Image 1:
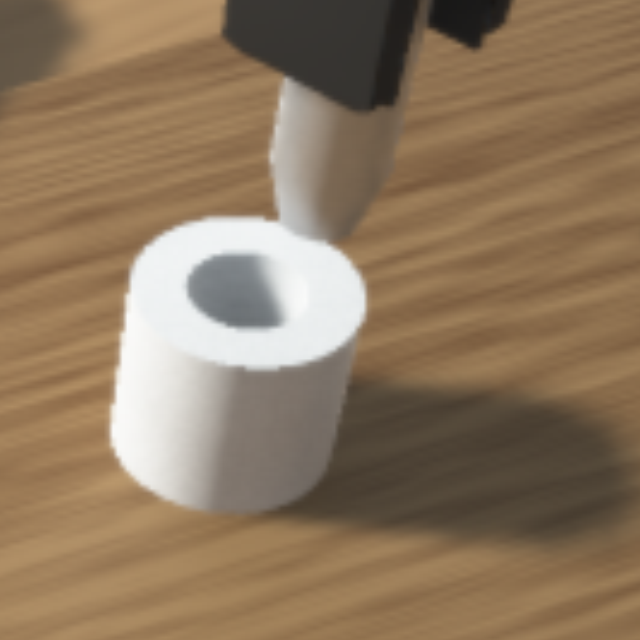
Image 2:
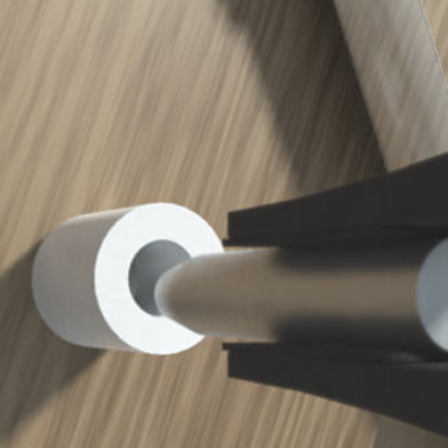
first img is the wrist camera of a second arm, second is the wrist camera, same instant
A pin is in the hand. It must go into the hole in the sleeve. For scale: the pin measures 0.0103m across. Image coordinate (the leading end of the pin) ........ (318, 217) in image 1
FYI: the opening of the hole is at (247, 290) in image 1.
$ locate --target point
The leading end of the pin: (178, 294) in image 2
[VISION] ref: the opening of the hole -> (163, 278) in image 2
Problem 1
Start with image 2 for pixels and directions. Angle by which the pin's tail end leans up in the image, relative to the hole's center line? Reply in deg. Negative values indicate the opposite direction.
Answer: 0

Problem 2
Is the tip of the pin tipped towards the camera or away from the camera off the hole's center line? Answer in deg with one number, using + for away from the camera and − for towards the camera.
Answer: 0

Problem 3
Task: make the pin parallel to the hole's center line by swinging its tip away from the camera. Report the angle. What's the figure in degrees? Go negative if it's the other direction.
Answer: 0

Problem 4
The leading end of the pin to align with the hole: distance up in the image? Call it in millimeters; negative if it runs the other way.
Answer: +2

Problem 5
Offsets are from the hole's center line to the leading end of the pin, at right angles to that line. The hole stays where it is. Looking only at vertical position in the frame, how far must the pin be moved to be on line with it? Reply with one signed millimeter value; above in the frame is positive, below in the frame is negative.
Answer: +2 mm

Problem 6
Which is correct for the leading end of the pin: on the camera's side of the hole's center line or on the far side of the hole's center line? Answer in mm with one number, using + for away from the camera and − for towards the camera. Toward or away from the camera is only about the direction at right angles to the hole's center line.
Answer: -4

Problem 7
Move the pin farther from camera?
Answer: Yes

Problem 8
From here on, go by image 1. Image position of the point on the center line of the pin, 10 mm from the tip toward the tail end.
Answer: (338, 124)

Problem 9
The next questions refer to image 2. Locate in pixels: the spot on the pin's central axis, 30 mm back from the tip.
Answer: (368, 294)

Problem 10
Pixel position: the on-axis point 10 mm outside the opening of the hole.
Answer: (209, 277)

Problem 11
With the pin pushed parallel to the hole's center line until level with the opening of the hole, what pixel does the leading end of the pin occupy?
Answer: (134, 294)

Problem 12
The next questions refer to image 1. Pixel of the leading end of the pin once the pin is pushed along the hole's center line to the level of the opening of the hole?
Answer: (301, 301)

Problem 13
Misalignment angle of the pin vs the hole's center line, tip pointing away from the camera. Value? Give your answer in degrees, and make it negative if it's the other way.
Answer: 0

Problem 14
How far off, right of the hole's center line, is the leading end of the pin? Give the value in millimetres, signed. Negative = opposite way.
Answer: +5

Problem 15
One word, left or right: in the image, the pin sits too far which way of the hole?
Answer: right
